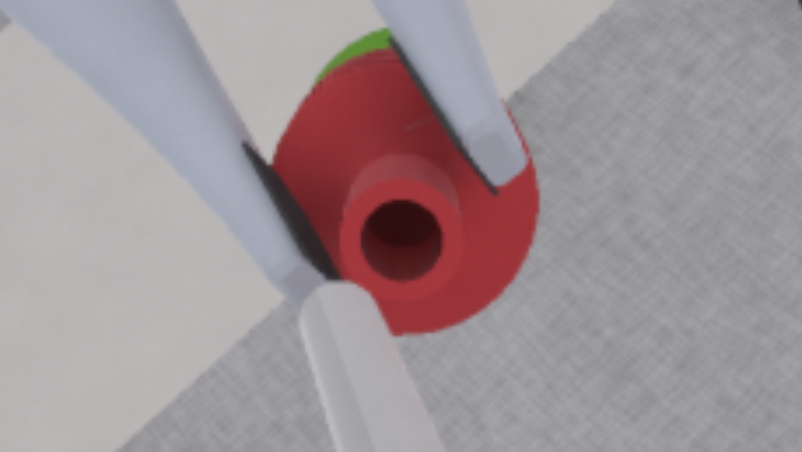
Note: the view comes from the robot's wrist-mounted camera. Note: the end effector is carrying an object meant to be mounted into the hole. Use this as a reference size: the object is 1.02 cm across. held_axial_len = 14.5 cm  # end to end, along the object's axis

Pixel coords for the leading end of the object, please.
x=339, y=320

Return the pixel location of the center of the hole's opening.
x=401, y=240

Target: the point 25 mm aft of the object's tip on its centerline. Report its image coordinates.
x=359, y=372

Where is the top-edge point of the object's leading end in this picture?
x=338, y=281

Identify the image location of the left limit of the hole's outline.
x=360, y=241

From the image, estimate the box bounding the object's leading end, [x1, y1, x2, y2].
[299, 281, 379, 359]

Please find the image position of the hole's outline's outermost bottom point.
x=402, y=281

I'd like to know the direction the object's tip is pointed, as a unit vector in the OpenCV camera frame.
[-0.18, -0.30, 0.94]

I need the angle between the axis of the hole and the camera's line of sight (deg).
9

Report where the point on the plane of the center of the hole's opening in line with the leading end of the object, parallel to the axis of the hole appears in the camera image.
x=349, y=269

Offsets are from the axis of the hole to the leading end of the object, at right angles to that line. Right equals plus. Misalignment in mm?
-7.7 mm

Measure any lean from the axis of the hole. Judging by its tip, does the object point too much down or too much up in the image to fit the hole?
up

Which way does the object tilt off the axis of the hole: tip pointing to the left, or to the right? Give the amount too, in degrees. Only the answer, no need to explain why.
7° left

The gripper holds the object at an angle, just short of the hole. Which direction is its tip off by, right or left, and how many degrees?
Left, 7 degrees

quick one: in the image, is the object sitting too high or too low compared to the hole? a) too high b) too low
b

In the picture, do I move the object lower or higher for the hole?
Move it higher in the picture.

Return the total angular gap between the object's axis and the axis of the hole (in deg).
8
